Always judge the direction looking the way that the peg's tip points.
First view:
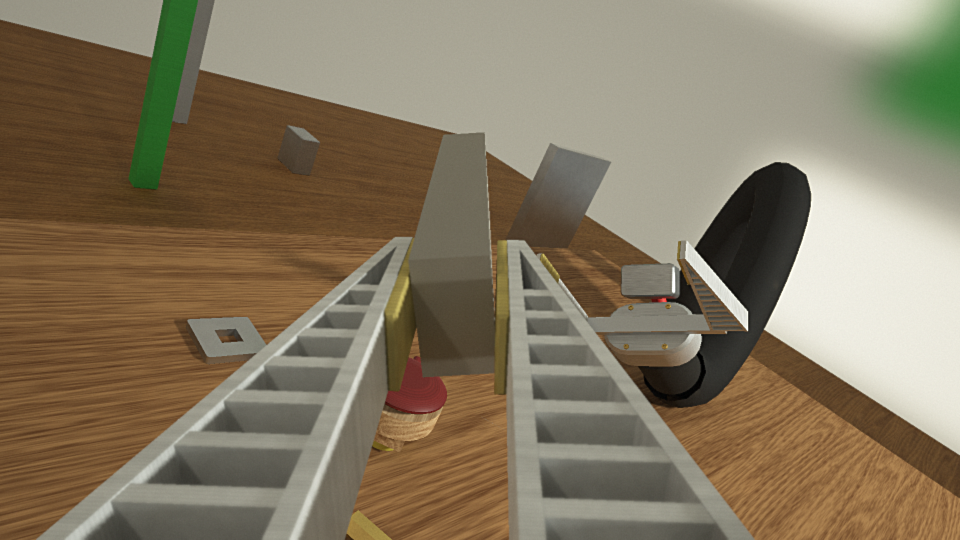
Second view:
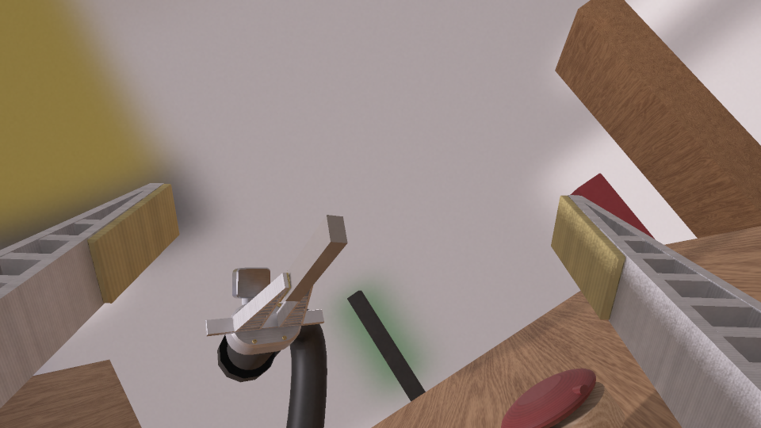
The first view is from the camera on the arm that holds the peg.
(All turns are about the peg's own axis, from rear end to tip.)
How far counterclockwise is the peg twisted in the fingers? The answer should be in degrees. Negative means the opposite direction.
4.8

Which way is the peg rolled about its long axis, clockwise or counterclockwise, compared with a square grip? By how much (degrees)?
4.8° counterclockwise
